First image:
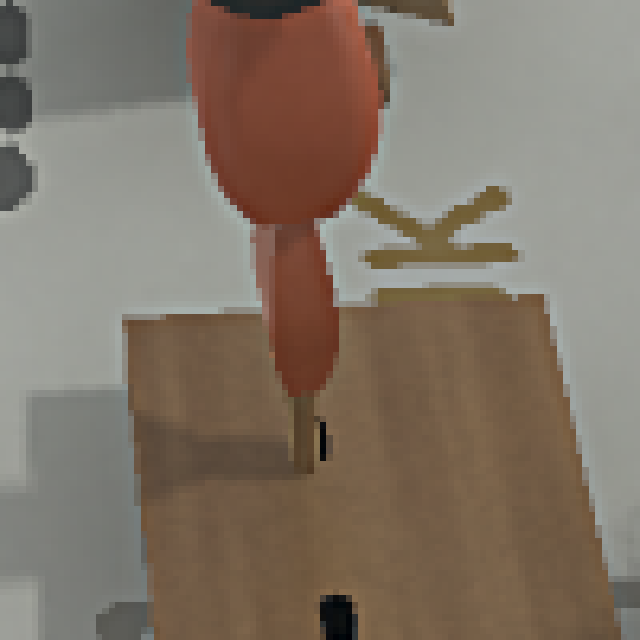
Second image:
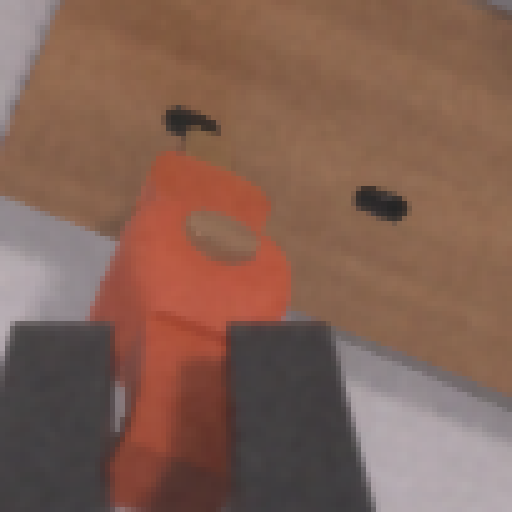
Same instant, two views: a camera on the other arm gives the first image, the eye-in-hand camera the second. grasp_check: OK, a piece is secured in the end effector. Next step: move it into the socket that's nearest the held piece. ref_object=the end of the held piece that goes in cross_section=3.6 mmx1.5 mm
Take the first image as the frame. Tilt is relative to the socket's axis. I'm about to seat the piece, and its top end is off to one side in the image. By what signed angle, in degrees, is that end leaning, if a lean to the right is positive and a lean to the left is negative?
-3°
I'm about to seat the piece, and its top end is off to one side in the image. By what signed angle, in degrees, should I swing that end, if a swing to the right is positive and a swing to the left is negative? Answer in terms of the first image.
3°
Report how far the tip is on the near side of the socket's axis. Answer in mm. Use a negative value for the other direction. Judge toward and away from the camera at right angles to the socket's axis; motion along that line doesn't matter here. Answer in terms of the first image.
1.6
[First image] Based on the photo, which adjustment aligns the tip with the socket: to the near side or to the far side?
Far side
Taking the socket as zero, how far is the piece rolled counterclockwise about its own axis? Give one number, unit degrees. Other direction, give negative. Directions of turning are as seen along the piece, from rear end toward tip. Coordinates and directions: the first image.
2
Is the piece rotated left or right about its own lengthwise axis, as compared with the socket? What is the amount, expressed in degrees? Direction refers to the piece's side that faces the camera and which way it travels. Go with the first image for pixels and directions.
Right, 2°
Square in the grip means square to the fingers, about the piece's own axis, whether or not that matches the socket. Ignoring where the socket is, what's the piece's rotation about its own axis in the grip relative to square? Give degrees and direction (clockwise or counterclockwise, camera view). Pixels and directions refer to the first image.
21° clockwise
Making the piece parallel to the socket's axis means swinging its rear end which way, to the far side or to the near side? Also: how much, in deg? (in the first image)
Near side, 4°
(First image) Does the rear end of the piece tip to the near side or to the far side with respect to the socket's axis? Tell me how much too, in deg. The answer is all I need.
Far side, 4°
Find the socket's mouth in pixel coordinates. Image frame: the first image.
(310, 438)
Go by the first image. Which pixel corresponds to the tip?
(304, 454)
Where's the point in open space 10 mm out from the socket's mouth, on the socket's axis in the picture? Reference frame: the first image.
(312, 308)
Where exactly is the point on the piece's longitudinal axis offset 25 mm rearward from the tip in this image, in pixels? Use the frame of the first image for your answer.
(283, 89)
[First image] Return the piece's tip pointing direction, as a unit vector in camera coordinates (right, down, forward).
[0.01, 0.70, 0.71]
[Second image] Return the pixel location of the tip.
(209, 142)
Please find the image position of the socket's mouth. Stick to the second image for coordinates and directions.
(191, 126)
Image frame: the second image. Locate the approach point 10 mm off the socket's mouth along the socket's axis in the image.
(195, 179)
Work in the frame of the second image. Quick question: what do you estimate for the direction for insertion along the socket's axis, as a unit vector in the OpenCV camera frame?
[-0.02, -0.38, 0.93]
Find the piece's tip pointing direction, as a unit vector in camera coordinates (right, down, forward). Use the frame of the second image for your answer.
[0.07, -0.39, 0.92]
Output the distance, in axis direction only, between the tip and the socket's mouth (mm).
0.3 mm
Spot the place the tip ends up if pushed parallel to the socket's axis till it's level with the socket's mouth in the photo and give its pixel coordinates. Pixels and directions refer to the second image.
(209, 141)
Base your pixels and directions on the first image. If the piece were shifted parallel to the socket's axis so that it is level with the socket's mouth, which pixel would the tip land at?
(304, 457)
